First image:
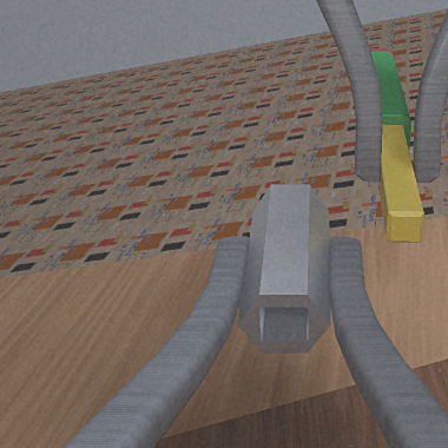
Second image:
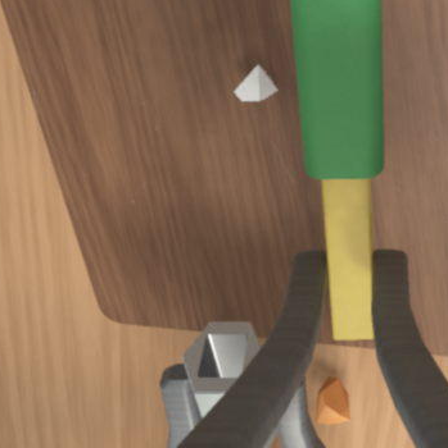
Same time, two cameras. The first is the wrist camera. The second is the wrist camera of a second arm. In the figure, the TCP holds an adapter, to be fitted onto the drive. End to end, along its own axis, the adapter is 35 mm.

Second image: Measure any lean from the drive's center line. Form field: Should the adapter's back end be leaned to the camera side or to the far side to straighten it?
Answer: The back end should be leaned 6° to the camera side.

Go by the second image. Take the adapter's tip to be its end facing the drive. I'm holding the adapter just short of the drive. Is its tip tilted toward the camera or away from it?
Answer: Toward the camera.

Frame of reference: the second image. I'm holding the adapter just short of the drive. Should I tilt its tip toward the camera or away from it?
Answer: Away from the camera.

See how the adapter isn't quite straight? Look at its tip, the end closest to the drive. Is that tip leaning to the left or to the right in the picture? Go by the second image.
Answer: Left

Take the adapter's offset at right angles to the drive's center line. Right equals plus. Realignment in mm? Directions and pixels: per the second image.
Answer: 30 mm

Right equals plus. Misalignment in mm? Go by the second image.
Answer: -30 mm

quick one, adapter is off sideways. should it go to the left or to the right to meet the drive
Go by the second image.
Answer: to the right
